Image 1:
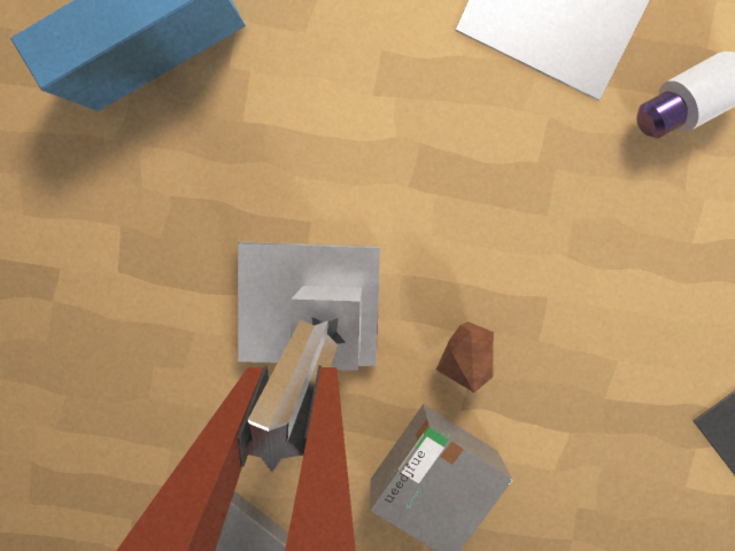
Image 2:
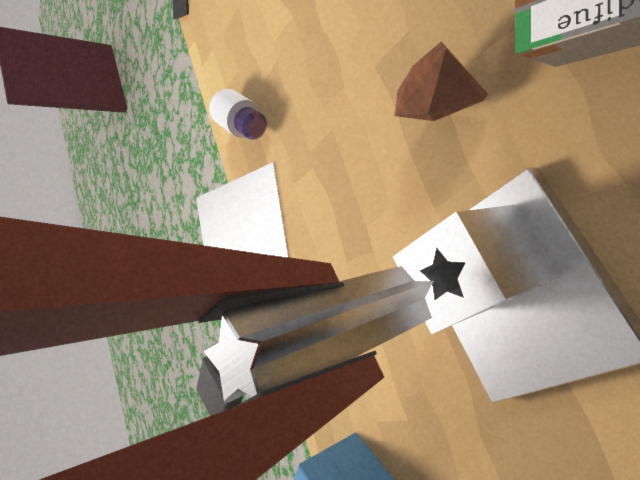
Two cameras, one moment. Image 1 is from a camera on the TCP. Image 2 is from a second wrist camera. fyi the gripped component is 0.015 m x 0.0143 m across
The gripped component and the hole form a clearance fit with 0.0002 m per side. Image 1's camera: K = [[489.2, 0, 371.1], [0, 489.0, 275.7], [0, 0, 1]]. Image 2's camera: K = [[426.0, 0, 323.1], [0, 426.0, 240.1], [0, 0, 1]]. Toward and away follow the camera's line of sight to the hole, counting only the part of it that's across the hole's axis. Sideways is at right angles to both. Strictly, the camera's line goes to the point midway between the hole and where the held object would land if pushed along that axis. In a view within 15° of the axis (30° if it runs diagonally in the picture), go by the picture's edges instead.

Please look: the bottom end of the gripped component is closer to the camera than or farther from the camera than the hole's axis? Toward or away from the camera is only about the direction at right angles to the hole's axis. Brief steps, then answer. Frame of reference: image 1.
Image 1: tip at [315, 337], hole at [324, 335]
Image 2: tip at [410, 295], hole at [443, 275]
Let g be the gap along the axis, d the offset away from image 1's camera, and s the offset to the right in image 1
s ≈ -2.8 mm
In image 1 it looks 1.7 mm out along the axis: 0.26 g + 0.96 d + 0.03 s = 1.7
In image 2 it looks 9.3 mm out along the axis: 0.59 g - 0.8 d - 0.12 s = 9.3
Solving: g = 13.0 mm, d = -1.7 mm
=> closer
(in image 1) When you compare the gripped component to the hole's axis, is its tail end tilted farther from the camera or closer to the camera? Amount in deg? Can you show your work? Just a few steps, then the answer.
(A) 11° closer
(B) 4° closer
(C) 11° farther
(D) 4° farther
If it were straight, the gripped component would be seen about 16° from end-on
It's seen about 27° from end-on
Its tail end leans 27 - 16 = 11° farther from the camera, so its tip points closer to the camera
=> C
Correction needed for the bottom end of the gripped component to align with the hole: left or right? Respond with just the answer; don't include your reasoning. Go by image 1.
right
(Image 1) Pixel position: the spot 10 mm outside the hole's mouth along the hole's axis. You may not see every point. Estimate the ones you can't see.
[322, 342]
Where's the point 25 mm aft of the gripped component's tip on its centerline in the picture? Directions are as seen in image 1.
[299, 374]
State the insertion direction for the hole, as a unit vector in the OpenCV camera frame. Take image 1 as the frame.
[0.00, -0.13, 0.99]
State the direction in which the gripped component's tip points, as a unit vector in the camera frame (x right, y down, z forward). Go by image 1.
[0.07, -0.31, 0.95]
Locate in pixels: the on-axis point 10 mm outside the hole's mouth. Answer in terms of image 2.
[420, 282]
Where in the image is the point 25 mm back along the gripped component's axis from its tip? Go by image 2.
[354, 316]
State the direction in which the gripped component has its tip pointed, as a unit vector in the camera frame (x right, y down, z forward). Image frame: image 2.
[0.63, -0.08, 0.77]
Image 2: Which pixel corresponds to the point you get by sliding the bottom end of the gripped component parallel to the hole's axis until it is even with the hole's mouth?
[440, 286]
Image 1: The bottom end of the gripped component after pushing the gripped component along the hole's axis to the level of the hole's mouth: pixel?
[319, 328]
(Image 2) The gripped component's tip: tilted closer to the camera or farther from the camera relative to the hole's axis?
farther
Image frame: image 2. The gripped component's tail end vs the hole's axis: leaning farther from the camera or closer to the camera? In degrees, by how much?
11° closer
